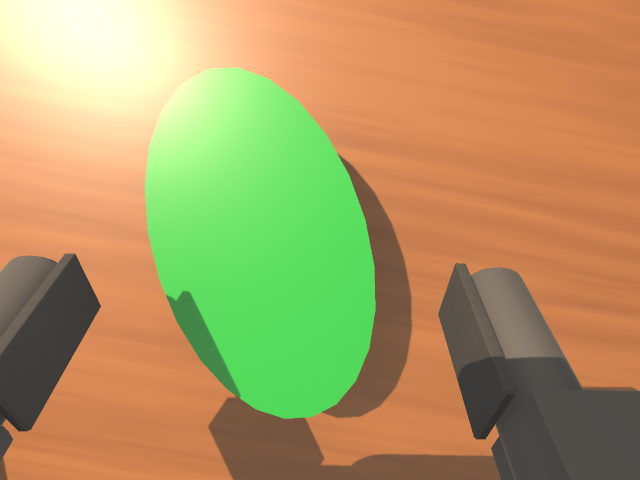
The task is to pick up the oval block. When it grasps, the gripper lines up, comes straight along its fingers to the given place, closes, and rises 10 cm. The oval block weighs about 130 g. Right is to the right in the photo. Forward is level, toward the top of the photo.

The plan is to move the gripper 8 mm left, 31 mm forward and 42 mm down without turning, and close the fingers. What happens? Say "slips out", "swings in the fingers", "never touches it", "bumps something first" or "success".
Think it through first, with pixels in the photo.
Open fingertips: [133, 164] and [380, 171]
Their height above the table: 9 mm
Way in: clear.
The fingers overlap it by 31 mm from their tips.
Width at the pads: 63 mm
Once gripped, the pads press on it about 5° from head-on.
Weight: about 130 g
Center of mass: [268, 244]
The pads can hold that.
Answer: success
